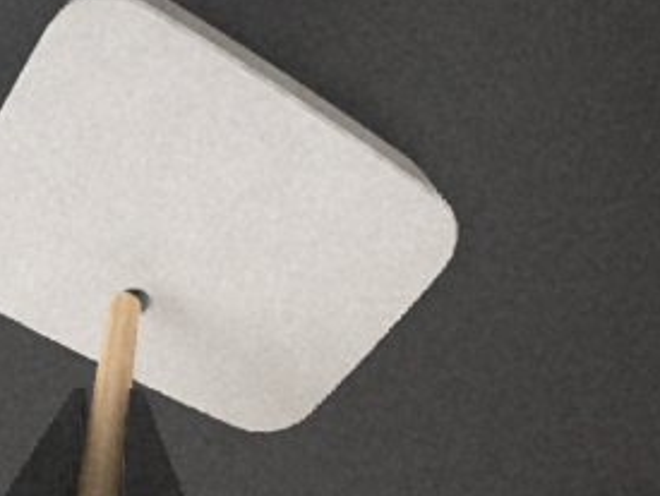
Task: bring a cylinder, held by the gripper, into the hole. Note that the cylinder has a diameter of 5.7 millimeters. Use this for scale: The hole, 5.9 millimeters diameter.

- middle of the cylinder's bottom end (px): (124, 305)
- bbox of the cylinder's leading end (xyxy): [108, 292, 140, 318]
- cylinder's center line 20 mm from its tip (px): (114, 380)
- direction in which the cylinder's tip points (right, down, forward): [0.03, -0.46, 0.89]
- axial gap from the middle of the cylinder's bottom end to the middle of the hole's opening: 6.7 mm
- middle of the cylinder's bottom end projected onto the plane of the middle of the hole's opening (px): (126, 285)
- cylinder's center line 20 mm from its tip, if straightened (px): (117, 377)
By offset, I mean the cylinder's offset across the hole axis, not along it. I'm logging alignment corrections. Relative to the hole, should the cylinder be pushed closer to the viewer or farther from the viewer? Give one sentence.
It should be pushed farther from the viewer.
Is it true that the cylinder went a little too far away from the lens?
No
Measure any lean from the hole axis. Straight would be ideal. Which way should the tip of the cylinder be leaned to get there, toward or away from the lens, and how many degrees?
Away from the lens, 2°
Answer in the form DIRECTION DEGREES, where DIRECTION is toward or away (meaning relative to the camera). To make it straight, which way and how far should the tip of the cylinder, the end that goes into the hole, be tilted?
away 2
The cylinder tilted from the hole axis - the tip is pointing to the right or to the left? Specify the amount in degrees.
1 degree right
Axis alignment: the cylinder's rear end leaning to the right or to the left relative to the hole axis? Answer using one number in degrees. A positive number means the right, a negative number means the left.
-1
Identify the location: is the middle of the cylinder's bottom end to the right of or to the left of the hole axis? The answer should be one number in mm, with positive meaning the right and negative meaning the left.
-1.8
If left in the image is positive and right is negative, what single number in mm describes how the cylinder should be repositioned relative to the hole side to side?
-1.8 mm
